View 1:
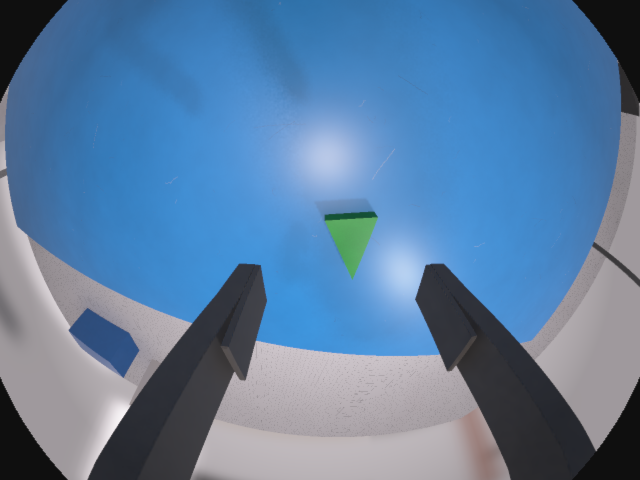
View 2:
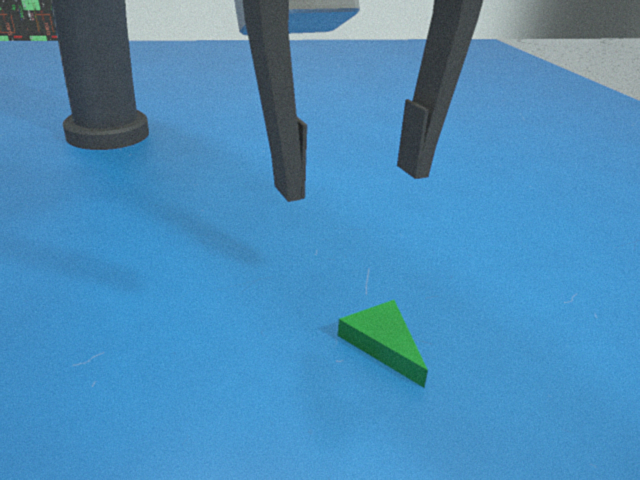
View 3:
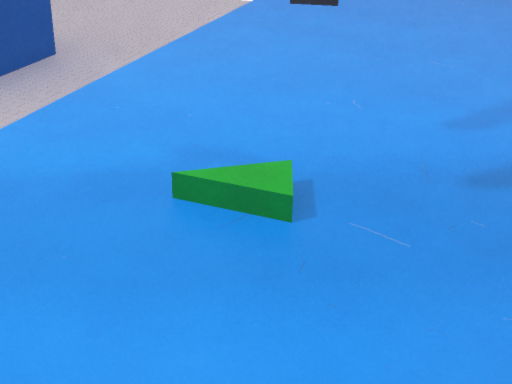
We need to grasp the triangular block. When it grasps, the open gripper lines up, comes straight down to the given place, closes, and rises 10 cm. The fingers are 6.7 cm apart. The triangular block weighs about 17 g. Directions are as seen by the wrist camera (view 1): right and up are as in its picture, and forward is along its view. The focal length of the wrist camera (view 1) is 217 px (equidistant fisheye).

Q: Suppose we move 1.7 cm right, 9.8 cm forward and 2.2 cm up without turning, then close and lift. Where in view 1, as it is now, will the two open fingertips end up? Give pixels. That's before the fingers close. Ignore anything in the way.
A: (312, 235) and (388, 236)

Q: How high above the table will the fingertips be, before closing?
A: 0.6 cm

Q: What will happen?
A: It's held firmly, and lifts cleanly.

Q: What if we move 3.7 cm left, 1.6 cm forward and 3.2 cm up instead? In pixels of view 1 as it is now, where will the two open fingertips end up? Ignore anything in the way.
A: (206, 213) and (334, 211)

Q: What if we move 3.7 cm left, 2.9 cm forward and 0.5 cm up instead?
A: (217, 262) and (333, 264)

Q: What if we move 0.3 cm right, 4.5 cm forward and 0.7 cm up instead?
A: (287, 257) and (393, 257)

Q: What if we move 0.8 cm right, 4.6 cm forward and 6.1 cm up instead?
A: (296, 172) and (398, 175)
